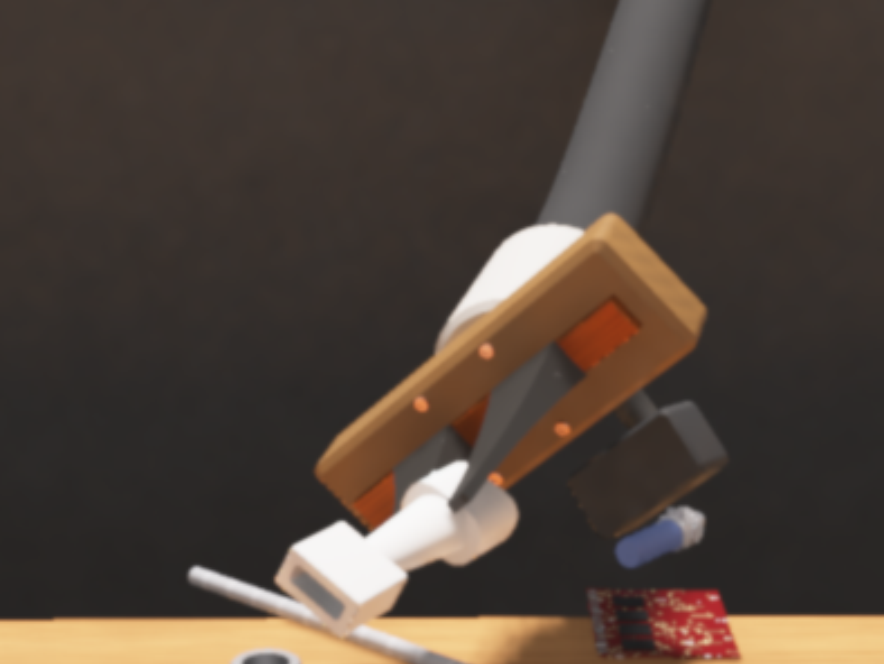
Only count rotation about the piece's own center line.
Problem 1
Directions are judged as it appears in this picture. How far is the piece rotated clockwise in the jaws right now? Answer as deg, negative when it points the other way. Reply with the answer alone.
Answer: -20
